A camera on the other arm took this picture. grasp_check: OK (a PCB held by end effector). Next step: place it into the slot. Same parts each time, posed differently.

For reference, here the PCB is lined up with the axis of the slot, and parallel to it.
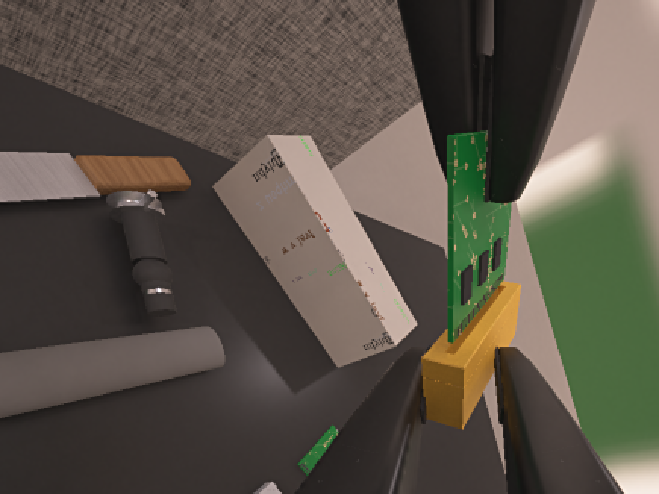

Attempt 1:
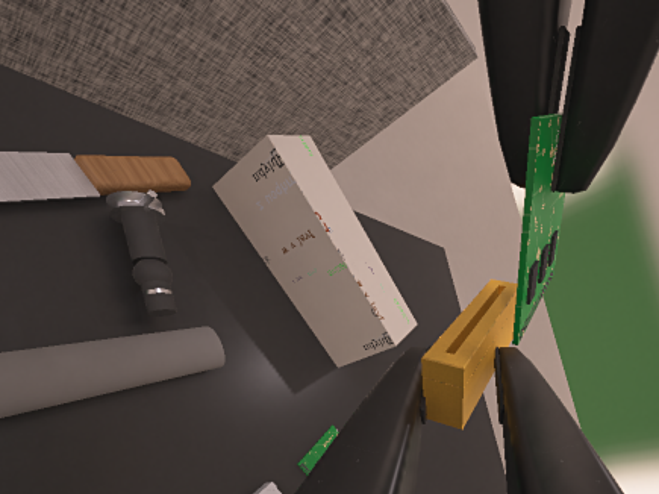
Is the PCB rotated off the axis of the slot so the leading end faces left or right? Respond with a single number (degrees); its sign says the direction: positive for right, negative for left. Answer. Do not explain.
2

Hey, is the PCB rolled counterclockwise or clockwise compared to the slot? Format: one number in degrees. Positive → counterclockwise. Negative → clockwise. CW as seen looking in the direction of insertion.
0

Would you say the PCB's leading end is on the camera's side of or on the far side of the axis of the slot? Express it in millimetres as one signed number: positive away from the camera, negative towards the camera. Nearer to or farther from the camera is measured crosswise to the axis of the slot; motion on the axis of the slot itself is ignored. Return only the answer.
-3.5

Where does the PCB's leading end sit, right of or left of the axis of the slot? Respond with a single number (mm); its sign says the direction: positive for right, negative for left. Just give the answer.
17.9

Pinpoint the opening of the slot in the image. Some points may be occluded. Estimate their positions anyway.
(480, 314)

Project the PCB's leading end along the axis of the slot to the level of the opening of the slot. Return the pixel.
(533, 323)

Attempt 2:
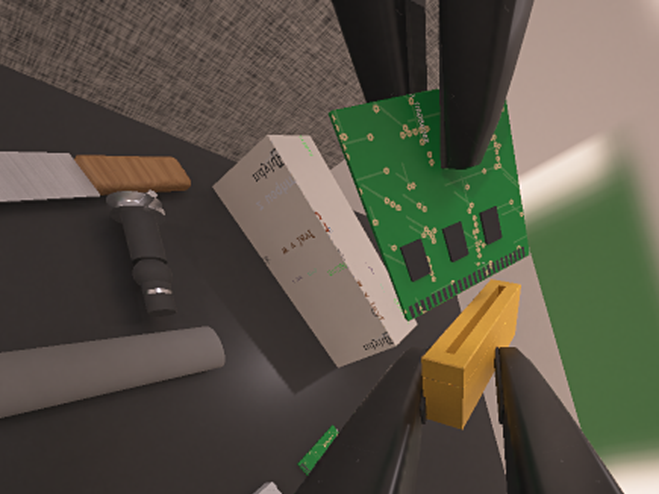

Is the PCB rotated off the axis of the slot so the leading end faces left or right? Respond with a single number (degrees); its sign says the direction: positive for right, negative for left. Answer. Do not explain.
16

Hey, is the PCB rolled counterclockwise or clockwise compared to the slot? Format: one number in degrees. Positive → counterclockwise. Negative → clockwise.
-28

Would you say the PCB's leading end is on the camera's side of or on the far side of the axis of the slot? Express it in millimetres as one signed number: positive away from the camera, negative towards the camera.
-4.1

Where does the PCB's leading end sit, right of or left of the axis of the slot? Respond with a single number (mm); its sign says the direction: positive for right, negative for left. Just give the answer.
-2.6

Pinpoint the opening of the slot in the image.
(480, 314)

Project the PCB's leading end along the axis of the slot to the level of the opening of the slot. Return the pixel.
(472, 319)

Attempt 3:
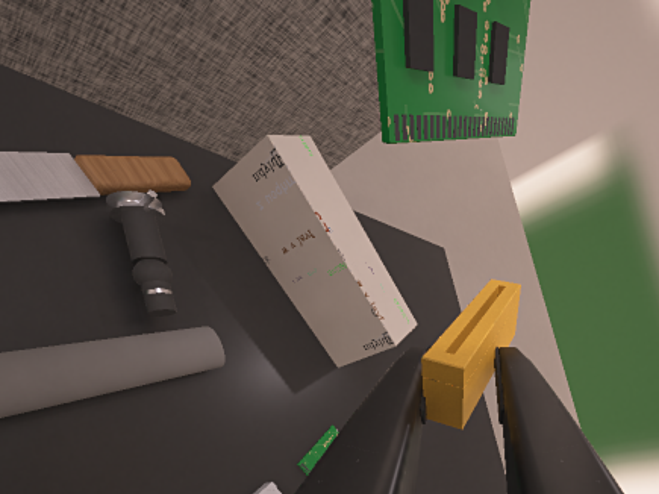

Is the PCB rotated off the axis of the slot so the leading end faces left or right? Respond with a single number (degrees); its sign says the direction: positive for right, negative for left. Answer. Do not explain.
-1

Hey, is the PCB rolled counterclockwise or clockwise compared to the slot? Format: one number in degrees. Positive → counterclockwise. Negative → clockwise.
-9

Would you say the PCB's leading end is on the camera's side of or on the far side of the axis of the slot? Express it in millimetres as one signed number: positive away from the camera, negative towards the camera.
-19.1

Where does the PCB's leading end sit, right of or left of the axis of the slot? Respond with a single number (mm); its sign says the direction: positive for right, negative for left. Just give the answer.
-5.9

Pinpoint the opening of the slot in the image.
(480, 314)

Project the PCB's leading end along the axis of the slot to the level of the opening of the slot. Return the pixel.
(460, 343)

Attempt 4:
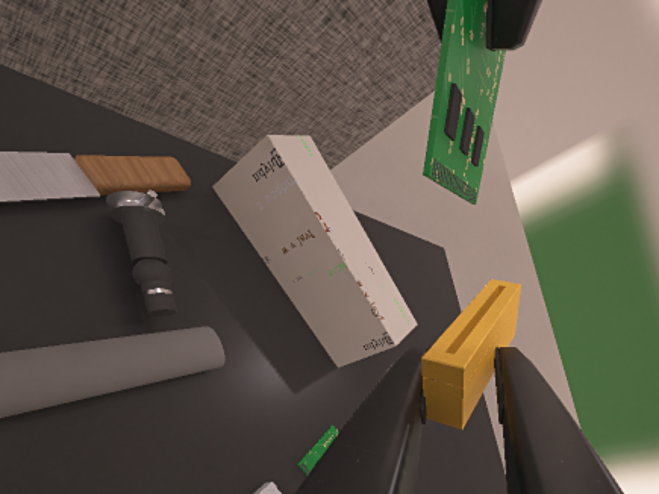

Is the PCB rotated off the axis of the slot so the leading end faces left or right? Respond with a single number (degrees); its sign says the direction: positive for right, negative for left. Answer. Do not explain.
-10

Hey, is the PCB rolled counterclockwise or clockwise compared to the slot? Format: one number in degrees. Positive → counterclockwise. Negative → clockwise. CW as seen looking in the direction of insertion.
6

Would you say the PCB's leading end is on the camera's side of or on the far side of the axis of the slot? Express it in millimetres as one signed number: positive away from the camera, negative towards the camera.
2.9

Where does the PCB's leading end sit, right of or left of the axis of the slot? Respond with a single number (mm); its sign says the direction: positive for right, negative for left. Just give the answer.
-8.9

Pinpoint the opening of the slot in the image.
(480, 314)

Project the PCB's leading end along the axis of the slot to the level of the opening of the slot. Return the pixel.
(454, 309)

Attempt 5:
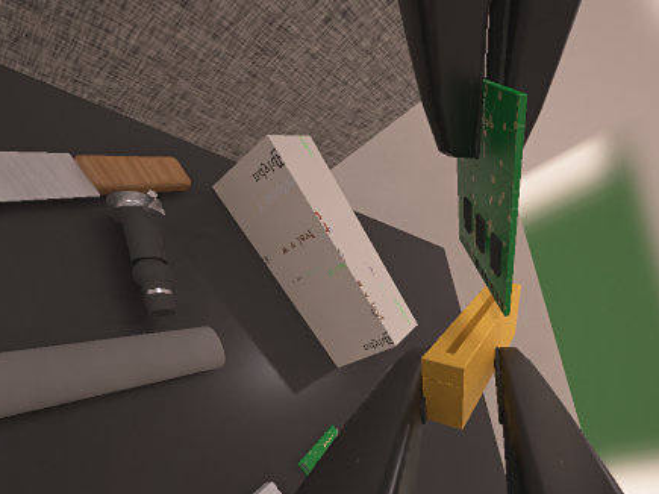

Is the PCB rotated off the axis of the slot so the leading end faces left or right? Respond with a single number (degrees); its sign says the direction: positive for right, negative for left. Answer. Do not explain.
2

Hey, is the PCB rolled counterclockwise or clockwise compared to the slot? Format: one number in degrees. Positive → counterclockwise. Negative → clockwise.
37

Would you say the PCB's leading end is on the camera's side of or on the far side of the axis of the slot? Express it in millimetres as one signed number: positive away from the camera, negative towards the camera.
3.4

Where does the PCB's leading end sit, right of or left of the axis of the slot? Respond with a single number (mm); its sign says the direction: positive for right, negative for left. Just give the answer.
-0.6

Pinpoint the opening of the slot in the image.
(480, 314)

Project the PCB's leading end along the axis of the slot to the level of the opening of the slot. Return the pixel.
(478, 309)

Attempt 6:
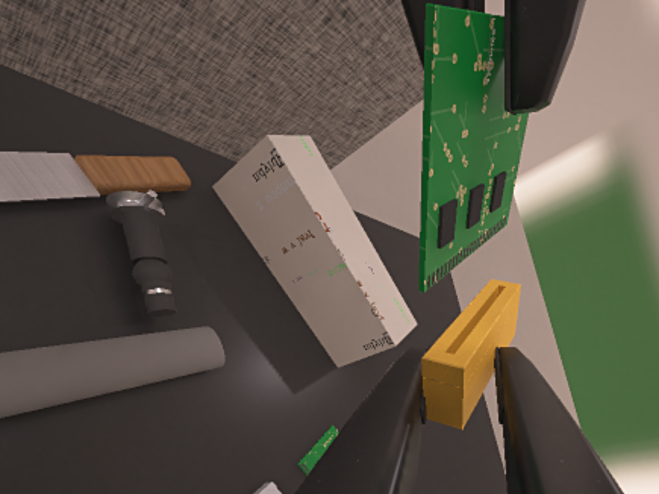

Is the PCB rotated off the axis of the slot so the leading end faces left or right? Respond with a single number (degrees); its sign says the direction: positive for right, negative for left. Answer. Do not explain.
-5

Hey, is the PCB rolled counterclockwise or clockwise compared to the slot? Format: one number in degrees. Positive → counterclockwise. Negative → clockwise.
-6

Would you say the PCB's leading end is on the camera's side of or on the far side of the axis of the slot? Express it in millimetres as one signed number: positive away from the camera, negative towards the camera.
-6.2

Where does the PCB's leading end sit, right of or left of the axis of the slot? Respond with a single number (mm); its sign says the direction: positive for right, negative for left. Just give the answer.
-4.1

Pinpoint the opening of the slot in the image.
(480, 314)

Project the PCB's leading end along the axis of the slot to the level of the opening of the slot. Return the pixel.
(467, 322)

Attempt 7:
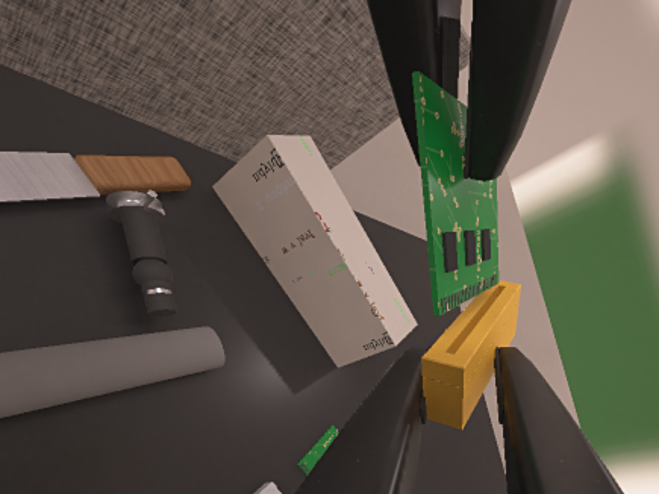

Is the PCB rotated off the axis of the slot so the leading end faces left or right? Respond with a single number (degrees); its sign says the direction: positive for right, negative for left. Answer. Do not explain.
5

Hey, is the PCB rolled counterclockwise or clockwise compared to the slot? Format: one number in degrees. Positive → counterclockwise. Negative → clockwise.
0

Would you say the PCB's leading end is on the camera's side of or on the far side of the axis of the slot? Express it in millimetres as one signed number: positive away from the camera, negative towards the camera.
-7.2

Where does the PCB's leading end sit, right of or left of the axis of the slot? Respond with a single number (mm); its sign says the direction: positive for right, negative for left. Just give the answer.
-2.7

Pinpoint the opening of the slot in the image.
(480, 314)

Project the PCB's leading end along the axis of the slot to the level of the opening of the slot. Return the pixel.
(471, 324)
